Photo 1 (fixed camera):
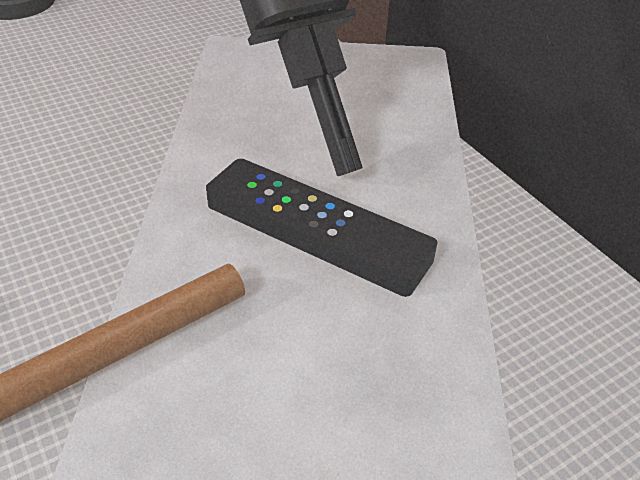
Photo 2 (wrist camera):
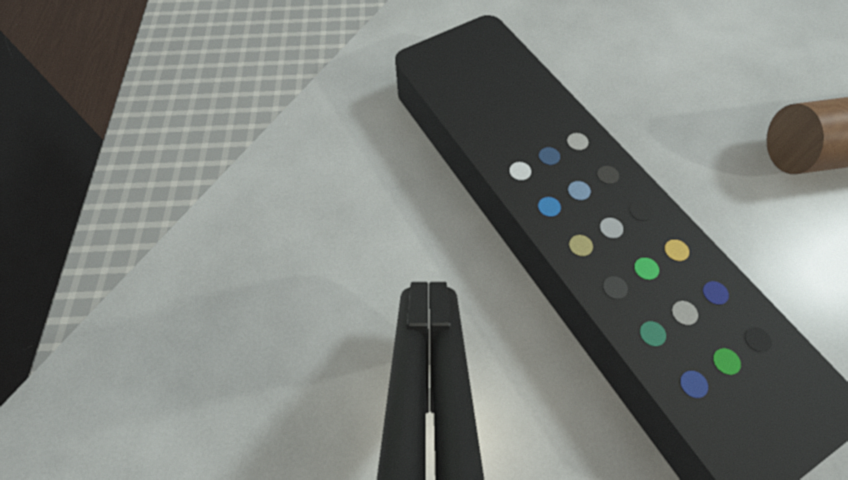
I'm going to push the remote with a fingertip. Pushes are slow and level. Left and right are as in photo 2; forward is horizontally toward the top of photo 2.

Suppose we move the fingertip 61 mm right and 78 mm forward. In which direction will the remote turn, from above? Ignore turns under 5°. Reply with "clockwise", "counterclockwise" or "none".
clockwise

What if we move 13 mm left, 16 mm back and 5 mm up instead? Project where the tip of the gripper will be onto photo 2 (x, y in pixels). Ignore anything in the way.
[382, 371]

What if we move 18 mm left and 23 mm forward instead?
[371, 250]

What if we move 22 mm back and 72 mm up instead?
[428, 313]

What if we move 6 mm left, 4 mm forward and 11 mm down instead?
[411, 318]

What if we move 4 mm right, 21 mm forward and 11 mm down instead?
[439, 270]

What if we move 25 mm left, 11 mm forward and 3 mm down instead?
[349, 291]
